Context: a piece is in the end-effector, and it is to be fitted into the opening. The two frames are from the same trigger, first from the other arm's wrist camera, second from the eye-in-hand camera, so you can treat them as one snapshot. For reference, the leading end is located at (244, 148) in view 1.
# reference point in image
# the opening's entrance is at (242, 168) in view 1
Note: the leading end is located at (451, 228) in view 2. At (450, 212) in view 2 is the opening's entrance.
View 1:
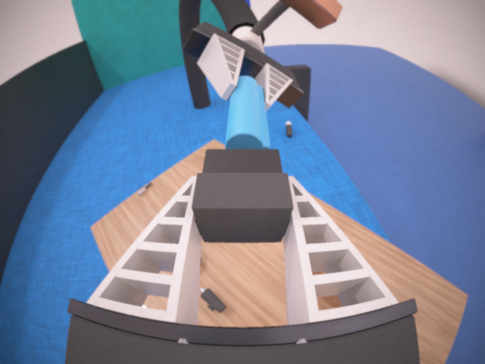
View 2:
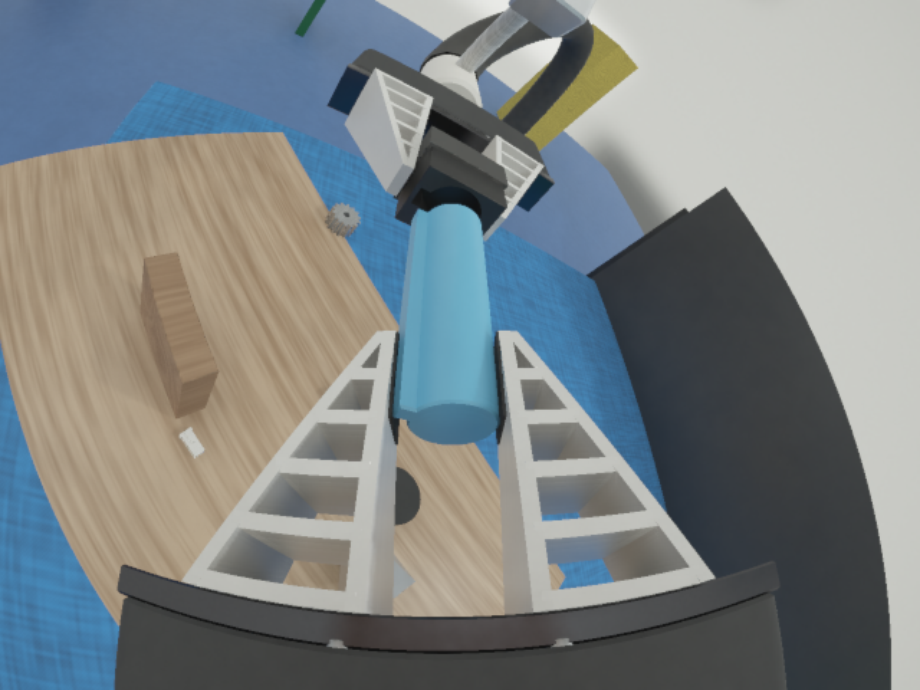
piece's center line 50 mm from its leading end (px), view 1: (244, 100)
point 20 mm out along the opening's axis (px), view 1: (242, 141)
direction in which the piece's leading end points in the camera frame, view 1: [-0.01, 0.77, -0.63]
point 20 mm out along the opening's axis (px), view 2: (451, 246)
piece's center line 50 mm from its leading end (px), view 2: (452, 344)
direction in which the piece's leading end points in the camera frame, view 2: [-0.02, -0.77, 0.64]
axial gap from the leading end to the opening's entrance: 13 mm
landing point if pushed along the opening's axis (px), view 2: (451, 208)
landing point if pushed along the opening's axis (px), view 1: (244, 165)
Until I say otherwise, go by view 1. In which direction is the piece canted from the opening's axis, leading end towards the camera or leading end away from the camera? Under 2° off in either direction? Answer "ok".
ok
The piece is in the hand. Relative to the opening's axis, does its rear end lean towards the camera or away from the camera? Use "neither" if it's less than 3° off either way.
neither
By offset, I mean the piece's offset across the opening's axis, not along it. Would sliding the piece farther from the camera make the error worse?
No
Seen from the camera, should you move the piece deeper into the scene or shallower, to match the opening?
Deeper
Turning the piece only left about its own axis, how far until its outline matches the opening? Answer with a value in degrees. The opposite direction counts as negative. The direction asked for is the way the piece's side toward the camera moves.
6
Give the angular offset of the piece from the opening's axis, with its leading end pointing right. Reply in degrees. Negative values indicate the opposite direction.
-1
